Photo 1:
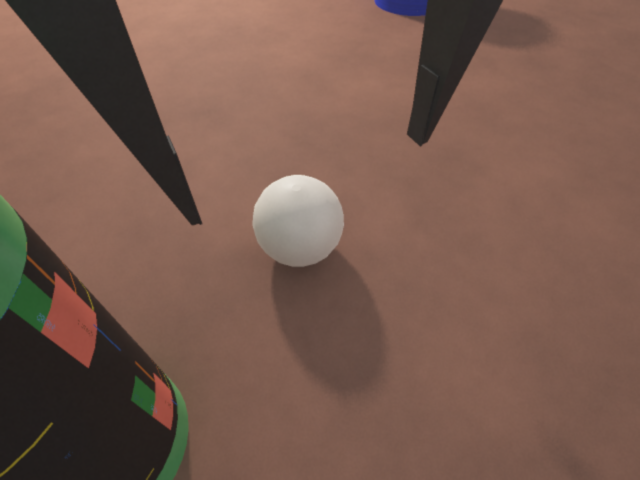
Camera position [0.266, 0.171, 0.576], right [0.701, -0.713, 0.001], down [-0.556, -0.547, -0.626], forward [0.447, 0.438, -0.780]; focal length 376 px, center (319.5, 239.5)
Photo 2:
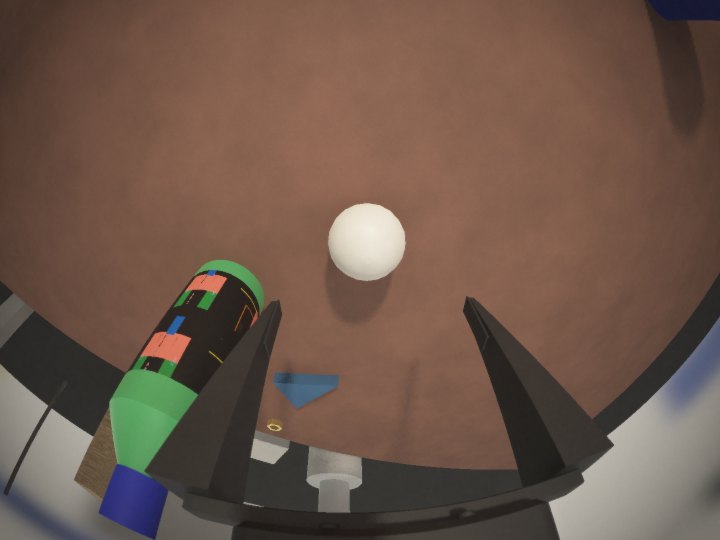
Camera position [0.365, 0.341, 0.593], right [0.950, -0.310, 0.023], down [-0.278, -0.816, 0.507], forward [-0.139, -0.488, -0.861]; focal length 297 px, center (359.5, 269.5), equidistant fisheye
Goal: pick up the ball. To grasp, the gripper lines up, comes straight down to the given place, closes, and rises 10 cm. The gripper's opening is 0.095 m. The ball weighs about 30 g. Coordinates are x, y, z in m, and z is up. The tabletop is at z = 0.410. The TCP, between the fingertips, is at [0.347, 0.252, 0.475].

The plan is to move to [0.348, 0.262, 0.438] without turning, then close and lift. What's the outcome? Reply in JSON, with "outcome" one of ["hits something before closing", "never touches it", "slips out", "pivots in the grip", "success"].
{"outcome": "success"}
